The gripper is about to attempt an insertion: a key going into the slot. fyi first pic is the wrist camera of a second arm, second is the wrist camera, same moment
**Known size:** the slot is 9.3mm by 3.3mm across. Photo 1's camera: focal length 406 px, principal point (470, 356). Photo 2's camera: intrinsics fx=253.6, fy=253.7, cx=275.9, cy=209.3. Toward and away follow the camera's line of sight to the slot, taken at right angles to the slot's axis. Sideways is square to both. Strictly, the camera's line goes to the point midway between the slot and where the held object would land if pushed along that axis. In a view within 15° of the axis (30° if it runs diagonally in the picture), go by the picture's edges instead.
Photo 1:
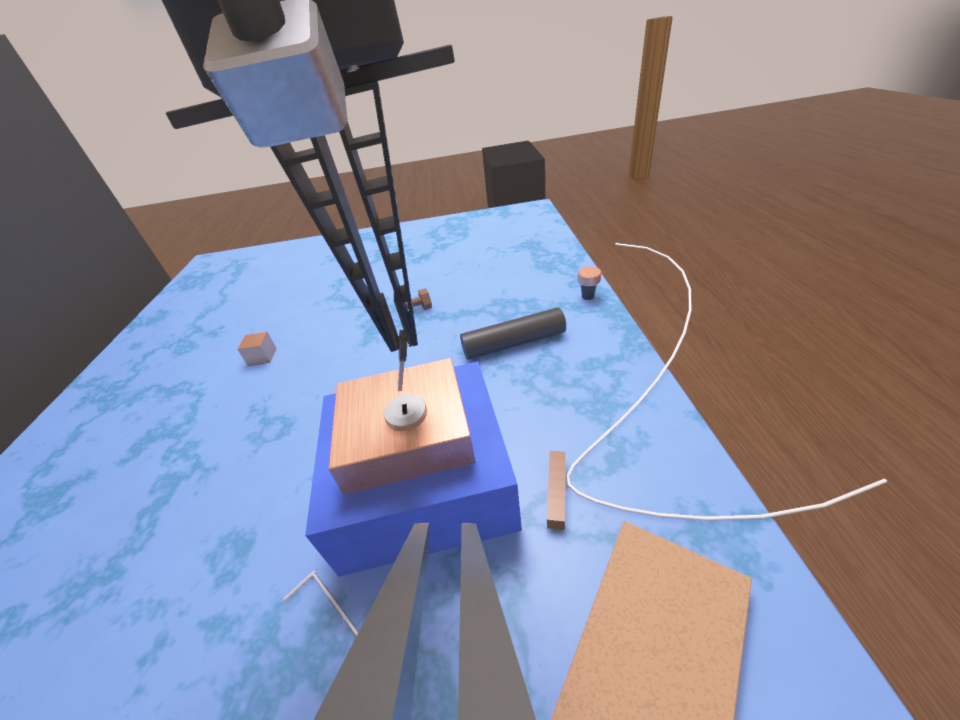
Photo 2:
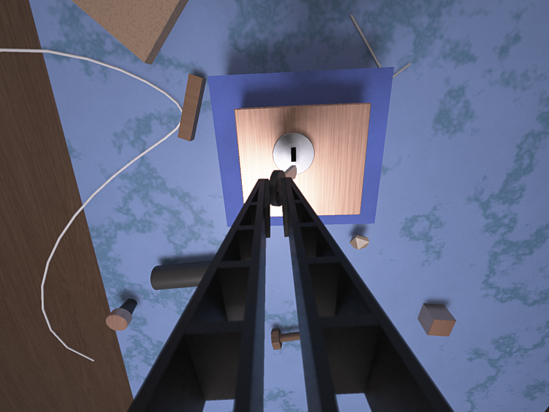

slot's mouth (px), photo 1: (404, 409)
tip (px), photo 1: (399, 389)
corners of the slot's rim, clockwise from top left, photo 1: (401, 404), (406, 403), (407, 414), (402, 415)
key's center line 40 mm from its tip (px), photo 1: (403, 337)
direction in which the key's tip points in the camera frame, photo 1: [-0.16, 0.79, 0.59]
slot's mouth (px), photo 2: (293, 154)
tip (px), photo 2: (295, 170)
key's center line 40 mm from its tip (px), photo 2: (274, 192)
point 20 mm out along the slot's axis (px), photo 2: (294, 161)
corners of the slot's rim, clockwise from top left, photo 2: (290, 147), (296, 147), (296, 161), (291, 161)
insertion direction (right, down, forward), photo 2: [0.03, -0.40, 0.92]
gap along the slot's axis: 0.010 m
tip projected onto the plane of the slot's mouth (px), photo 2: (294, 167)
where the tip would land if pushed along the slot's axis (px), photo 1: (403, 400)
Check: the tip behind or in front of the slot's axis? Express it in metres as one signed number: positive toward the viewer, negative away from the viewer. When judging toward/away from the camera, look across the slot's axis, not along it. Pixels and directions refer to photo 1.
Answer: -0.008
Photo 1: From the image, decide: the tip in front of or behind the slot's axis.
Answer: behind
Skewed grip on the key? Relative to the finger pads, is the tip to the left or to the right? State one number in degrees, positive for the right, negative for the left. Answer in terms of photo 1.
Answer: -19
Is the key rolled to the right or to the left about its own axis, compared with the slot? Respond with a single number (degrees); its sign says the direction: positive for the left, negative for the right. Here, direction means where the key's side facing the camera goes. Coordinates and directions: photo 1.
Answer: 0
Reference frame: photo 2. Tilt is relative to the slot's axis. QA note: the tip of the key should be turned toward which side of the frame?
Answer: Left
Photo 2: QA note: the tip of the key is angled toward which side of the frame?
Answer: Right
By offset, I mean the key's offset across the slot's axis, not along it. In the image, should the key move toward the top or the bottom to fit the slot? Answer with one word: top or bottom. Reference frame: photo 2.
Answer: top
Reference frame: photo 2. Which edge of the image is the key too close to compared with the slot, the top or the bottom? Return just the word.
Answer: bottom
